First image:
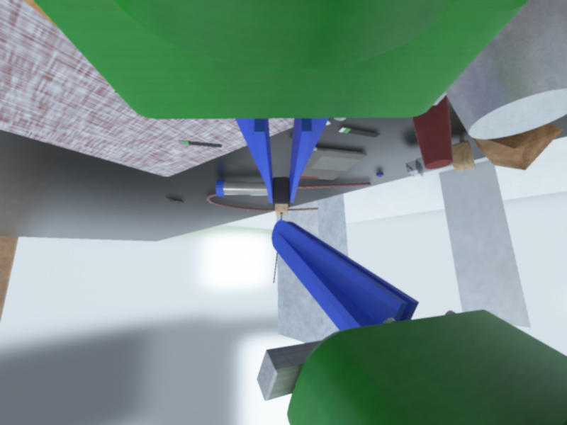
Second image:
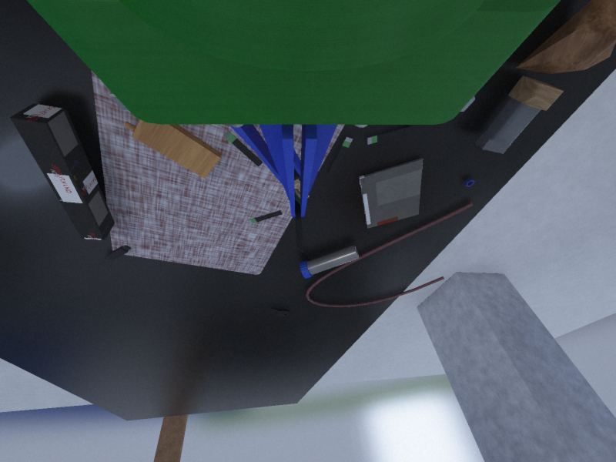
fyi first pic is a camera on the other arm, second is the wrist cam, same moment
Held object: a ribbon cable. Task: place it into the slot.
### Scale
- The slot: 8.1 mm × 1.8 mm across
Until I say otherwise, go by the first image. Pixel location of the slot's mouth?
[281, 213]
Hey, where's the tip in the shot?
[281, 214]
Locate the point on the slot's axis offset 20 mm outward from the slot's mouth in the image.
[282, 242]
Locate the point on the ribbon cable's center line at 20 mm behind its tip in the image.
[278, 243]
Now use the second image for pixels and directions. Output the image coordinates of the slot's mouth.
[299, 193]
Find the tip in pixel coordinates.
[297, 191]
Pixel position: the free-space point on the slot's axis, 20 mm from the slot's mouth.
[301, 212]
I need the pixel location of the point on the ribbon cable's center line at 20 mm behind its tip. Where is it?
[298, 215]
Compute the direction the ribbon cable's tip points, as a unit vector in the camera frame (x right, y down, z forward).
[-0.06, -0.84, 0.54]
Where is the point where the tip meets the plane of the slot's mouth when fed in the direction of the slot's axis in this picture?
[297, 190]
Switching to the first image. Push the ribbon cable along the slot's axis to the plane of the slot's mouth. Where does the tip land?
[281, 212]
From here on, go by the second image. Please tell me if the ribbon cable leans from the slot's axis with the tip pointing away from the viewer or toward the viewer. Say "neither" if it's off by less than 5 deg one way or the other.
Toward
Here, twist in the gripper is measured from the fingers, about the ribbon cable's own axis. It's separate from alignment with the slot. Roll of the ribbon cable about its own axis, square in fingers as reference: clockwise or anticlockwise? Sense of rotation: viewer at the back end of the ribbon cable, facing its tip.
Anticlockwise
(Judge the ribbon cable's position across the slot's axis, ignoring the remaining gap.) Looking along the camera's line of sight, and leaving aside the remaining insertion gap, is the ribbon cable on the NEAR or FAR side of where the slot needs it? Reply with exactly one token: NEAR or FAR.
NEAR
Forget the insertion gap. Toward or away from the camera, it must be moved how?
Away from the camera
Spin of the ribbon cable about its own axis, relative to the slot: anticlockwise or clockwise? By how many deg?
Hard to tell from this view: probably between 27 deg clockwise and 2 deg anticlockwise. I'd look again from closer, or from another side.
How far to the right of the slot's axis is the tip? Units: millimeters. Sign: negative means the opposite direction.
-1.1
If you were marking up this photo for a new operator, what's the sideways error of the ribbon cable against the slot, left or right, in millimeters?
Left, 1.1 mm
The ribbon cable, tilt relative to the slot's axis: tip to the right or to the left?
Right
